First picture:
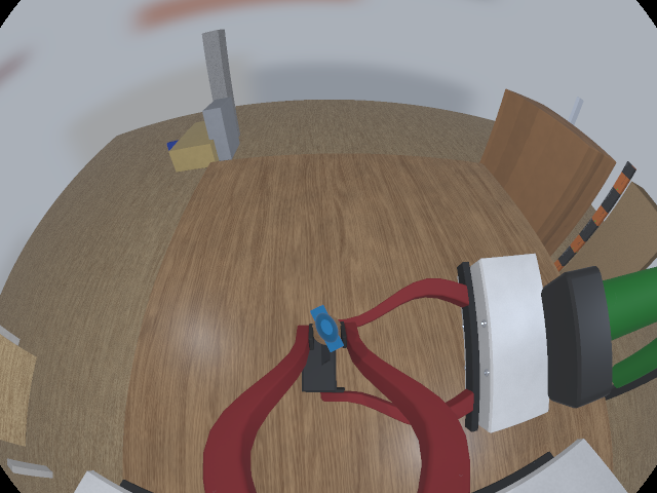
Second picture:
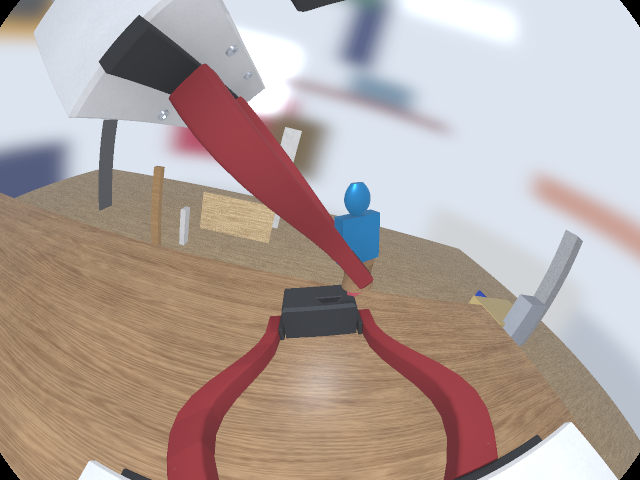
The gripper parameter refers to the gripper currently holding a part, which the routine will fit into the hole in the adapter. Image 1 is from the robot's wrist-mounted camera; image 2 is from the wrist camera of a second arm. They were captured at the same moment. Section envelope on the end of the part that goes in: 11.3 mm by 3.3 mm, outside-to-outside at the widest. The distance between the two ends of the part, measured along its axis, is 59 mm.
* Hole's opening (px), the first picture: [325, 354]
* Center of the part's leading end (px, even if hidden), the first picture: [326, 330]
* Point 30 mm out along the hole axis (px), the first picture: [325, 358]
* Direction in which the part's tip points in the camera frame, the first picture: [0.00, 0.36, 0.93]
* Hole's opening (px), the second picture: [329, 299]
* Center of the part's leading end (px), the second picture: [357, 293]
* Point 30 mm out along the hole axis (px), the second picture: [326, 249]
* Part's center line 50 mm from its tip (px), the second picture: [357, 201]
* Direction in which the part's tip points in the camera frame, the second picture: [0.06, 0.93, 0.37]
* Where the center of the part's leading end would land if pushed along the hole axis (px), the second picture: [357, 297]
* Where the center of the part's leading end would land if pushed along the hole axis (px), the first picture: [326, 330]

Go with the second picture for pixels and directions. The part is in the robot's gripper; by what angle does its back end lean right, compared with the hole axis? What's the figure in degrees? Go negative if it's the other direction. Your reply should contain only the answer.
0.0

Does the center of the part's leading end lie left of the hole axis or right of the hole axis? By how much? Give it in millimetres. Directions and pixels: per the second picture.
Right, 15 mm

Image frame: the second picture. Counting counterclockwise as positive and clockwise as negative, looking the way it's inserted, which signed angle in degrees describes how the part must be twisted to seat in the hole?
-25.6°
